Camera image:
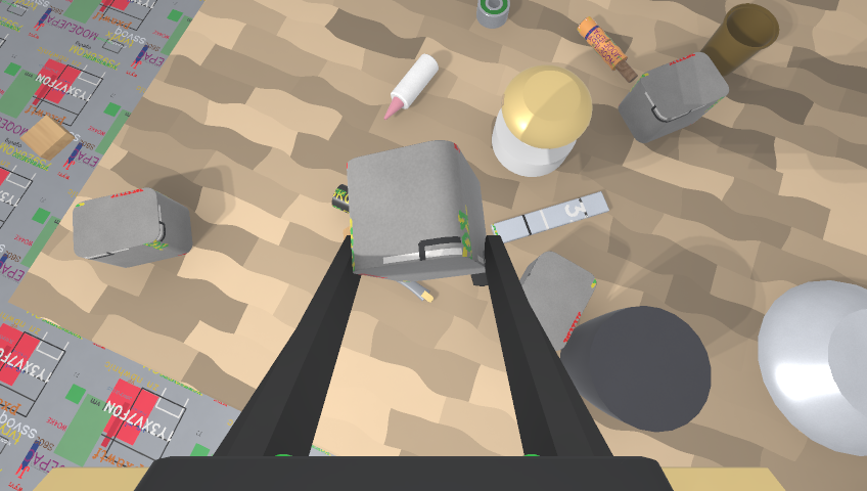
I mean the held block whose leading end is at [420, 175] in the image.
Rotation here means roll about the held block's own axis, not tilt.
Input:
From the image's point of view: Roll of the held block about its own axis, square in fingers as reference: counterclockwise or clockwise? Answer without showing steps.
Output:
Counterclockwise
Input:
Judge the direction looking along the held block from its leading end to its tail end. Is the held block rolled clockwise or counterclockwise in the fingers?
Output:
Clockwise
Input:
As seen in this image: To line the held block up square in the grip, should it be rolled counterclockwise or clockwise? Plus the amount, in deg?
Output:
Clockwise, 17 degrees
